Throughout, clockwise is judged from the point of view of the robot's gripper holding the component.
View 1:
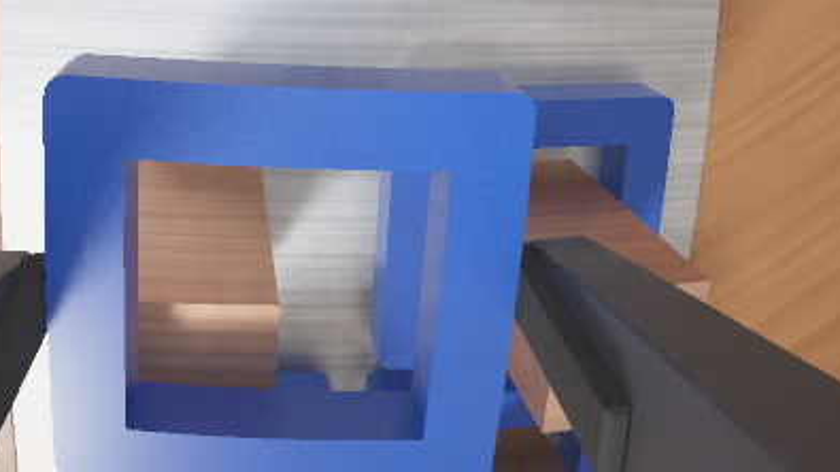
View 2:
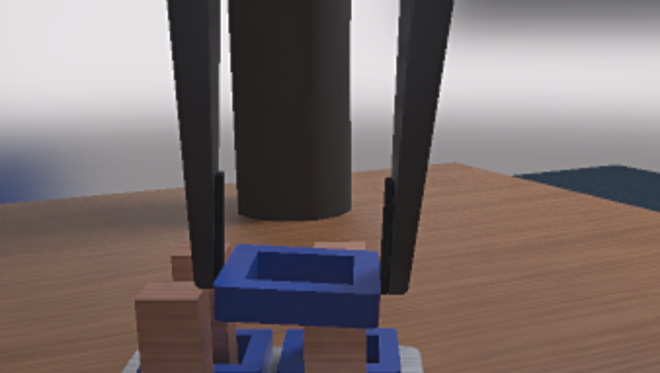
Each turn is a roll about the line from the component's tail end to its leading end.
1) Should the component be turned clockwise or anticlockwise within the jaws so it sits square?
Anticlockwise
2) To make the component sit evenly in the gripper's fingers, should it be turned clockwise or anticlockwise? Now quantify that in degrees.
4° anticlockwise
